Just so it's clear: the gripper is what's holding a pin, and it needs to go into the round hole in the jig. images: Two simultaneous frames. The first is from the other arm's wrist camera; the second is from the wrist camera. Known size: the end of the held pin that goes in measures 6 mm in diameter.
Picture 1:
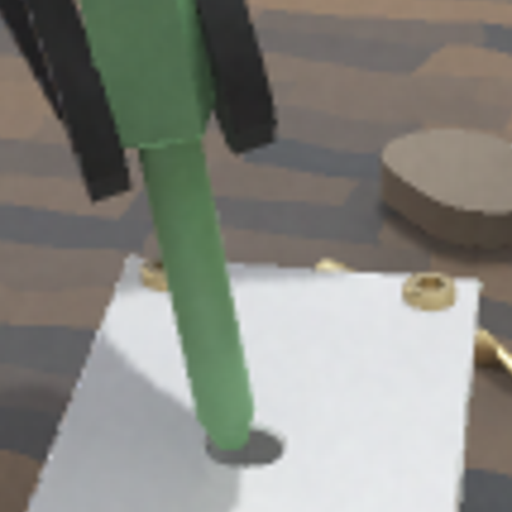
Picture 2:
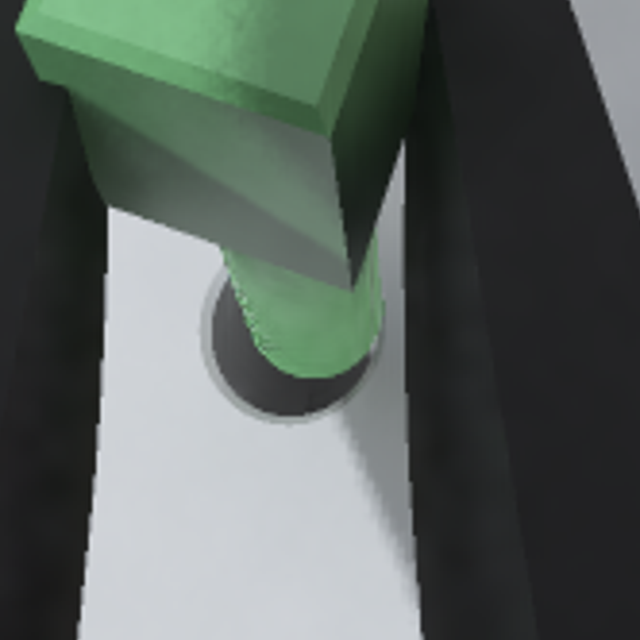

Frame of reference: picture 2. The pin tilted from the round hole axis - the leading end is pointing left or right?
Left

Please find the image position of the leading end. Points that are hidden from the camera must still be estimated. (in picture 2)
(318, 322)

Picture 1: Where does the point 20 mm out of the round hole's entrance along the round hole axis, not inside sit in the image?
(247, 263)

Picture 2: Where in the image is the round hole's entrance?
(292, 324)

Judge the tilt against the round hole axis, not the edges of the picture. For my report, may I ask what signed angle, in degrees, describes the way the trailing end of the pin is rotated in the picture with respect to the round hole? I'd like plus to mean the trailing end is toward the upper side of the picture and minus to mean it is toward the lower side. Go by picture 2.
-2°

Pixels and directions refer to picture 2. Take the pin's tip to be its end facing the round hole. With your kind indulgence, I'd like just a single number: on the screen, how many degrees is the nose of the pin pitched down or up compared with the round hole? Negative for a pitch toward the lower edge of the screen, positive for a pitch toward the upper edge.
+2°

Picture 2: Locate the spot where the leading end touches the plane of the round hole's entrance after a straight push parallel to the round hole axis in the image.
(320, 324)

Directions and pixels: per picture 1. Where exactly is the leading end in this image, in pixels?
(232, 442)

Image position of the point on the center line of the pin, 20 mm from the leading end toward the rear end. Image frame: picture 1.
(194, 263)

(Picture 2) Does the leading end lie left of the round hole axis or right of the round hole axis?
Right

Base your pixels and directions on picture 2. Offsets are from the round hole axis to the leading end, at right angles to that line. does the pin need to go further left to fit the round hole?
yes

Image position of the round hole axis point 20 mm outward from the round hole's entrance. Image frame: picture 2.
(170, 206)

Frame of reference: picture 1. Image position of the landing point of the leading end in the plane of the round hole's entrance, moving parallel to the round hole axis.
(232, 445)

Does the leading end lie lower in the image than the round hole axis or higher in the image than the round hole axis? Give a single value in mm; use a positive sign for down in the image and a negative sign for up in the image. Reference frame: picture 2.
0

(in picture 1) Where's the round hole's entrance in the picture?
(244, 444)

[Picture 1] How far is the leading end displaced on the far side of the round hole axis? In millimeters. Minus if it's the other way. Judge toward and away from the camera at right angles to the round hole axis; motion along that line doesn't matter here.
0

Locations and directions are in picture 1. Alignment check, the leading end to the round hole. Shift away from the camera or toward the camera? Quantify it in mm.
0 mm
